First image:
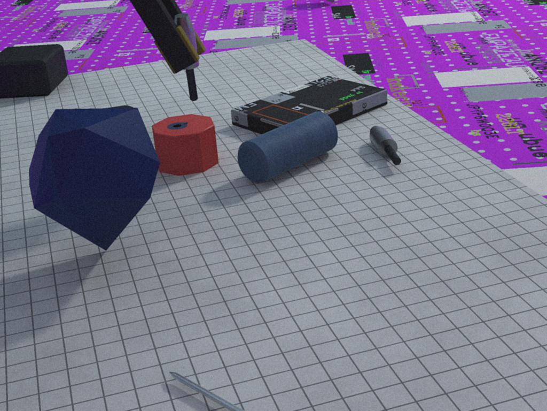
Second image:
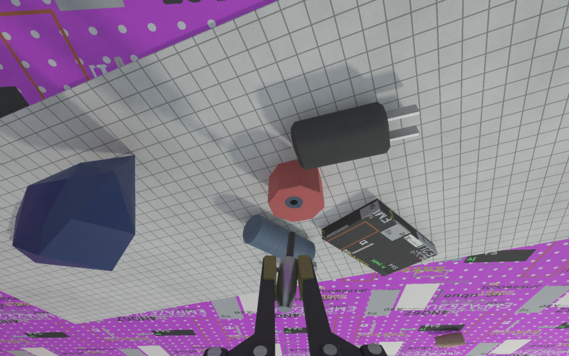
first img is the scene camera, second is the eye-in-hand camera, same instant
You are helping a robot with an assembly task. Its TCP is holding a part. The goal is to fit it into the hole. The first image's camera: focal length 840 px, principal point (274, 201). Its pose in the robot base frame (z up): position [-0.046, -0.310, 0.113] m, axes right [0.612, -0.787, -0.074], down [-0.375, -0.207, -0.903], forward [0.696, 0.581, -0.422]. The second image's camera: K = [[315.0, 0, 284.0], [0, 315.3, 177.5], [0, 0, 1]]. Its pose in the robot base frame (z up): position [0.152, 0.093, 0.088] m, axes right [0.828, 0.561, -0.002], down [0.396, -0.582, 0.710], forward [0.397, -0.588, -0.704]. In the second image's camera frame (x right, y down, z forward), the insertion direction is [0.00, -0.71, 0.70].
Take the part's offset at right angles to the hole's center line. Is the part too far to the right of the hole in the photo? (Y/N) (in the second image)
N
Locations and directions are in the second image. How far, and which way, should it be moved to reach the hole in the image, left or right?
1 mm right
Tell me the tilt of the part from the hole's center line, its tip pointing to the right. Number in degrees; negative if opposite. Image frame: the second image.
5.7
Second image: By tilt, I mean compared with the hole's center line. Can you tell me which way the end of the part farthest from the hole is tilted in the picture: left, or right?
Left
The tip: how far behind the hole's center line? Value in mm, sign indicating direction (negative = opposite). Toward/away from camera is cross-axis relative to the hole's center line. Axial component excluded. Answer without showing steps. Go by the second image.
10
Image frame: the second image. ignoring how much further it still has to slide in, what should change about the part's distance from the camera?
make it closer
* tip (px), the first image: (194, 99)
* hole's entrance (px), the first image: (177, 125)
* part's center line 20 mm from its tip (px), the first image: (188, 61)
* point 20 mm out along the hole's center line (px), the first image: (172, 87)
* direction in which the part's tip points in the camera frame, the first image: [0.09, 0.86, 0.51]
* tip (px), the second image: (292, 232)
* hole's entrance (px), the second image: (293, 202)
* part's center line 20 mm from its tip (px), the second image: (288, 264)
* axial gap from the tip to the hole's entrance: 14 mm
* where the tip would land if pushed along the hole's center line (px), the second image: (291, 213)
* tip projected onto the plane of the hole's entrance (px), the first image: (197, 125)
